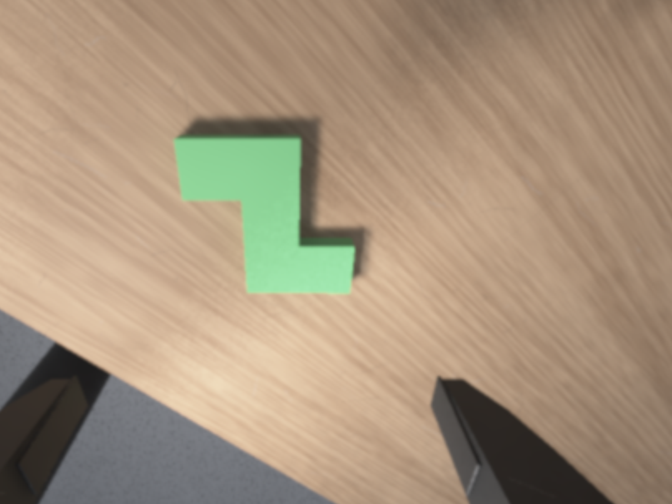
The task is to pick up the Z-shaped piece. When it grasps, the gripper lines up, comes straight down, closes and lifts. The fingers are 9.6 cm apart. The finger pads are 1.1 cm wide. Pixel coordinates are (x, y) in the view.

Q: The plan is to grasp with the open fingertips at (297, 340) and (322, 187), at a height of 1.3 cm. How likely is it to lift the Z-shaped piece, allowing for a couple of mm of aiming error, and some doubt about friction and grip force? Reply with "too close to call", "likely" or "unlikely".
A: too close to call
